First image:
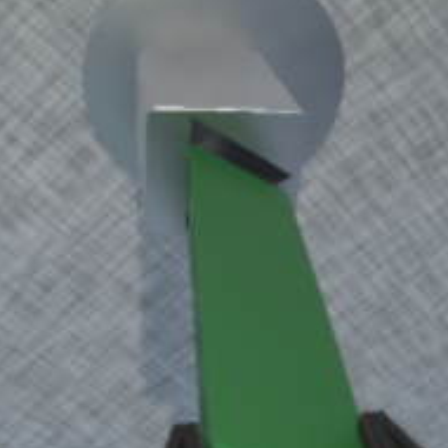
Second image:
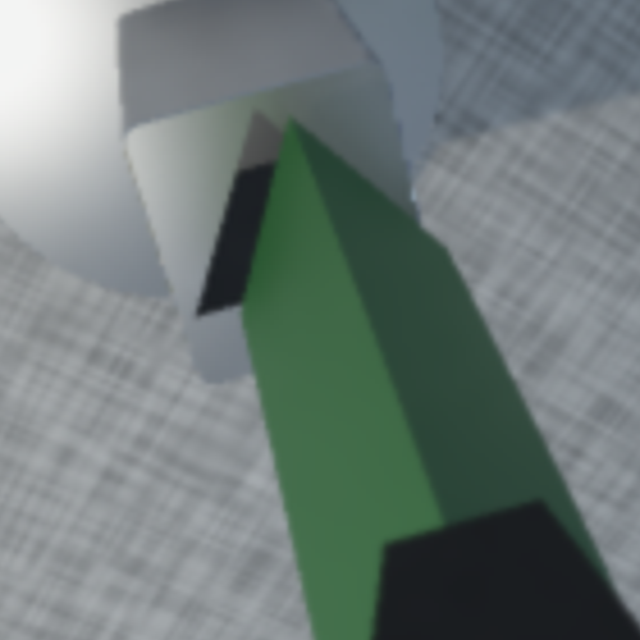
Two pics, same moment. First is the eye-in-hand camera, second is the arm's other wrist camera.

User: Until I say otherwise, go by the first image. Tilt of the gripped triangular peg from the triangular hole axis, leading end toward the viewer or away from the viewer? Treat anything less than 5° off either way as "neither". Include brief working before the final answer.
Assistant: If it were straight, the gripped triangular peg would be seen about 25° from end-on
It's seen about 24° from end-on
Its tail end leans 25 - 24 = 1° toward the viewer, so its leading end points away from the viewer
Answer: neither
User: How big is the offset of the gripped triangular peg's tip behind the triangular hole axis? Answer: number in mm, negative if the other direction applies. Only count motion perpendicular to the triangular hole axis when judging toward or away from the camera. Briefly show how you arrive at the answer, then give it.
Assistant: The first image: leading end at [221, 192], triangular hole at [224, 174]
The second image: leading end at [325, 224], triangular hole at [288, 229]
Let g be the gap along the axis, d the offset away from the first image's camera, and s the offset to the right in the first image
s ≈ -2.5 mm
In the first image it looks 4.9 mm out along the axis: 0.4 g + 0.92 d + 0.01 s = 4.9
In the second image it looks 1.1 mm out along the axis: 0.38 g - 0.27 d - 0.89 s = 1.1
Solving: g = 0.6 mm, d = 5.1 mm
Answer: 5.1
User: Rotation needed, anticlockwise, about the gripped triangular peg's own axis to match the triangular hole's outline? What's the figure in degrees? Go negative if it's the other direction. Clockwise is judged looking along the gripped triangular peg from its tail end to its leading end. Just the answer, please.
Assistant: -3
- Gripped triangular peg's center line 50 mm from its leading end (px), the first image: [234, 274]
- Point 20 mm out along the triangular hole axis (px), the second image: [305, 278]
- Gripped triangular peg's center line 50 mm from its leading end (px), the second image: [385, 386]
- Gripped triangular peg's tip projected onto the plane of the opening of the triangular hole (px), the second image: [324, 223]
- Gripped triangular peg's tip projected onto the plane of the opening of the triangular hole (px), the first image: [220, 191]
